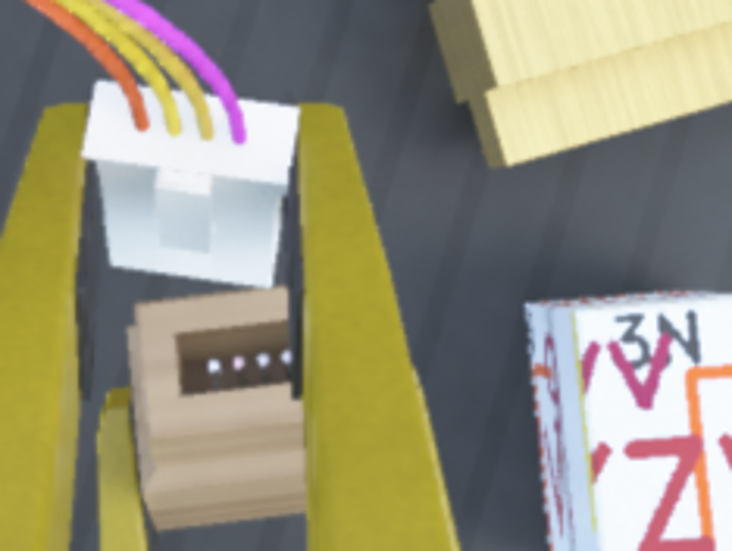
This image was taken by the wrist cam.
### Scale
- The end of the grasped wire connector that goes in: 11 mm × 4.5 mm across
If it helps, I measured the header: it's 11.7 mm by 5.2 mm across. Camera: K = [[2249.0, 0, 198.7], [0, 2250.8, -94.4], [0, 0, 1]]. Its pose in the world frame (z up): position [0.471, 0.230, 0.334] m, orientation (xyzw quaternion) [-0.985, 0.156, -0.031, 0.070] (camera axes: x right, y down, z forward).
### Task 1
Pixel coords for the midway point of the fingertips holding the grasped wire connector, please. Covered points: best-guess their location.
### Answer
(193, 145)
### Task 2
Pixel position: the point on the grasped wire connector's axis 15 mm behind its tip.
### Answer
(192, 164)
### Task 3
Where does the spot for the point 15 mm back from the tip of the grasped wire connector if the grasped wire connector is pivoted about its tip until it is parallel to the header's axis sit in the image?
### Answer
(178, 166)
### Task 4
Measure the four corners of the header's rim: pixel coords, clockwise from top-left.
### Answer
(173, 333), (318, 315), (326, 378), (180, 396)
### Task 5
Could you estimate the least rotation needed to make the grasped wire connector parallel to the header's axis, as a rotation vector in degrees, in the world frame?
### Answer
[-1, -3, 1]
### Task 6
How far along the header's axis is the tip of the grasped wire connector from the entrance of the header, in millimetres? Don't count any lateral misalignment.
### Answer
28.4 mm
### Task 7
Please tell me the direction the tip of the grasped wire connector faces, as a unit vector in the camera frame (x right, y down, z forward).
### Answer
[0.01, 0.48, 0.88]
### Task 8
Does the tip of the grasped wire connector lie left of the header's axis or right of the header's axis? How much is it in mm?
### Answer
2.3 mm left
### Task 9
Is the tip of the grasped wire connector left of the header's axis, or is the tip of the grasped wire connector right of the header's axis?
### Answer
Left
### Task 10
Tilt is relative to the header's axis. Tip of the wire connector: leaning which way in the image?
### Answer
Left
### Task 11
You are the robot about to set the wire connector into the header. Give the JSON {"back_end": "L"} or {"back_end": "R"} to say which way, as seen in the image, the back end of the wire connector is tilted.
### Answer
{"back_end": "R"}
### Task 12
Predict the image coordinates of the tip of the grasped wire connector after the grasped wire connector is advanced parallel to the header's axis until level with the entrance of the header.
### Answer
(222, 366)
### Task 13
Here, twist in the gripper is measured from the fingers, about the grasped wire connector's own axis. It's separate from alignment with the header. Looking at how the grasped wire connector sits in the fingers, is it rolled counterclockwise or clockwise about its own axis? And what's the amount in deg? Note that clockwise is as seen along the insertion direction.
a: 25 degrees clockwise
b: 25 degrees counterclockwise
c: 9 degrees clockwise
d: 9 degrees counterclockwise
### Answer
c
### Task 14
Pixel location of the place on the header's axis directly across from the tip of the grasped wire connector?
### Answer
(227, 234)
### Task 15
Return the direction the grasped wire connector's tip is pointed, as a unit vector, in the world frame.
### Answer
[-0.06, -0.34, -0.94]
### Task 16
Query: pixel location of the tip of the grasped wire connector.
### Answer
(195, 246)
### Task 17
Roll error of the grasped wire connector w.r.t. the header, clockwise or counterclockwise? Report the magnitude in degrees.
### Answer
15 degrees clockwise
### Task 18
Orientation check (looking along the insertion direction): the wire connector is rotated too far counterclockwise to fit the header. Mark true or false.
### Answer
False
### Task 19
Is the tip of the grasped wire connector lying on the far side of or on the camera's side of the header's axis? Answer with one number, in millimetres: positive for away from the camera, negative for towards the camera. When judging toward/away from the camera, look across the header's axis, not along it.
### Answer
-0.4
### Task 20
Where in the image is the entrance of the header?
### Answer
(249, 355)
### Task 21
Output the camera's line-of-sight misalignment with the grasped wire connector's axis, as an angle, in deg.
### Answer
20
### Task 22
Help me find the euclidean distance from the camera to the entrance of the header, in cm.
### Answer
18.3 cm
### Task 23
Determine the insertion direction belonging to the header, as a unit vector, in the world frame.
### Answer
[0.00, -0.35, -0.94]
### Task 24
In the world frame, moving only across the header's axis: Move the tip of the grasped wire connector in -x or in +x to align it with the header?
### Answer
+x
